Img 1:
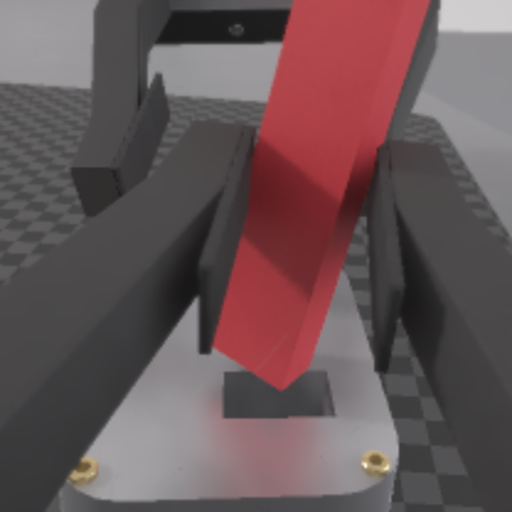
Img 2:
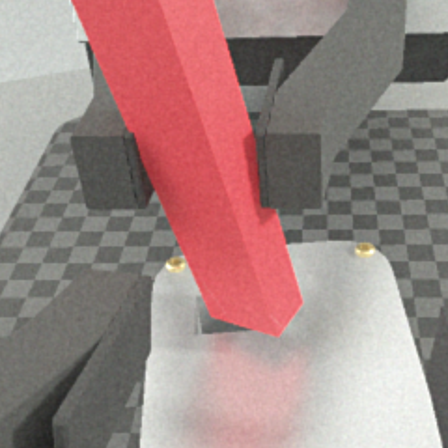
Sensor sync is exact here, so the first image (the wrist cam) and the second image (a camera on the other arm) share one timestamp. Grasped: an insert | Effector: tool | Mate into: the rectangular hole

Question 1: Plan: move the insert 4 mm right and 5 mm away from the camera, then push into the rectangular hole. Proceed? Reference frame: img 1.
Not yet. That move goes the wrong way. Swing the insert's upper end 11° left, pivoting on its tip. Roll it 36° counterclockwise, as seen from its upper end. Move the insert 4 mm right and 5 mm toward the camera. Then push it straight in.
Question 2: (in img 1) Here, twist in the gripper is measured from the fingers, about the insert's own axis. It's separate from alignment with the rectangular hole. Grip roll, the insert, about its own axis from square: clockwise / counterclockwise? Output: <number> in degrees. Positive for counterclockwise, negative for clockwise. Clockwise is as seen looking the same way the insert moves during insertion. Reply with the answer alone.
-28
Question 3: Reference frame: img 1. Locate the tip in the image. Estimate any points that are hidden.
(257, 354)
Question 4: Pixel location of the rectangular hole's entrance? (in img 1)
(277, 393)
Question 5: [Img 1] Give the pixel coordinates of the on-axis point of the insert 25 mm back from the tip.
(290, 242)
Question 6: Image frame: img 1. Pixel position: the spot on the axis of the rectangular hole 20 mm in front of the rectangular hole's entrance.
(284, 304)
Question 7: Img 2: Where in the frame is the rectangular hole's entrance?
(240, 311)
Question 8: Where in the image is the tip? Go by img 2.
(256, 309)
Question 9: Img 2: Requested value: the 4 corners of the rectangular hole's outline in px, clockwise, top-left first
(195, 296), (282, 289), (286, 327), (195, 335)
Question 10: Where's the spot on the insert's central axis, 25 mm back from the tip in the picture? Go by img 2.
(224, 221)
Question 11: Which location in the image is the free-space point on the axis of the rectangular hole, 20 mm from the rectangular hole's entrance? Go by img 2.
(232, 242)
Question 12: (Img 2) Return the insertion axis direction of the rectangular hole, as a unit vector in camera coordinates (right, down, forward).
[0.03, 0.70, 0.71]
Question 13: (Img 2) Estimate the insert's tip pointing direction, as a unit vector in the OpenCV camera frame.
[0.23, 0.67, 0.71]
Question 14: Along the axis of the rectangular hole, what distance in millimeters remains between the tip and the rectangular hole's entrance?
5 mm
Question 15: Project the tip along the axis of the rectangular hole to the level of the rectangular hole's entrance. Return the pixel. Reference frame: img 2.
(258, 325)
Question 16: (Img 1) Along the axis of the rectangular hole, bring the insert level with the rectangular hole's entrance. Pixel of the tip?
(256, 375)
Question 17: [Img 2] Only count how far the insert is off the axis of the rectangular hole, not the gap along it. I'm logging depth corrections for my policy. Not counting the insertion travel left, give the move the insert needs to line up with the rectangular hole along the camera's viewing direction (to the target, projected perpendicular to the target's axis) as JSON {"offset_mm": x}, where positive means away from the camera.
{"offset_mm": 5}
